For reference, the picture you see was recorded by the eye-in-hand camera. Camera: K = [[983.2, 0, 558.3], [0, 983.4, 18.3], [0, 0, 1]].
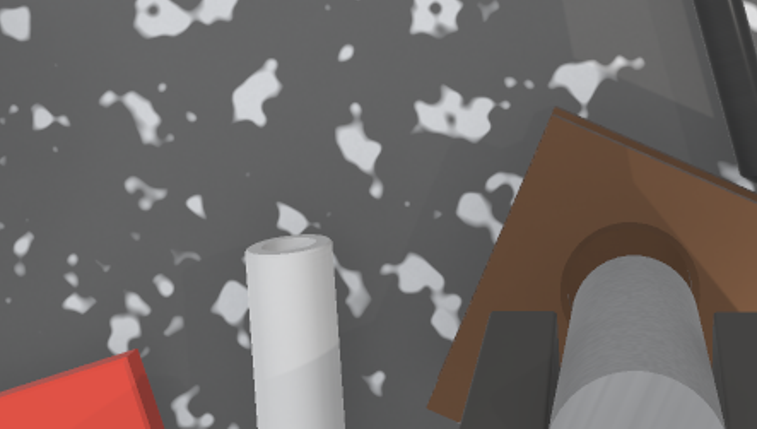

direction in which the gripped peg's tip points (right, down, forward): [0.07, 0.00, 1.00]
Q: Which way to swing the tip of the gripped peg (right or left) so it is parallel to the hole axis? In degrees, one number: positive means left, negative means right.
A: 3
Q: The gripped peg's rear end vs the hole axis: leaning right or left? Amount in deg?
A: left, 3°
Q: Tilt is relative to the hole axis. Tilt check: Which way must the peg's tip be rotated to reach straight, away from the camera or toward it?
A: The tip must be rotated 2° toward the camera.
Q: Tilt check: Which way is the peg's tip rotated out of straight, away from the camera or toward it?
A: The tip is rotated 2° away from the camera.
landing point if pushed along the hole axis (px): [632, 302]
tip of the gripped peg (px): [634, 318]
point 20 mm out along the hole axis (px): [636, 332]
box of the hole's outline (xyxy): [567, 230, 692, 353]
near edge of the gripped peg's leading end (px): [624, 256]
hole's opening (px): [630, 291]
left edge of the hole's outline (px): [568, 301]
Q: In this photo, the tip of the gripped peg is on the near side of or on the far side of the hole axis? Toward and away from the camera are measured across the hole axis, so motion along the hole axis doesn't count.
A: far side
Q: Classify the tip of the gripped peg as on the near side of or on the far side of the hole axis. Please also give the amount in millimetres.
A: far side, 1.9 mm
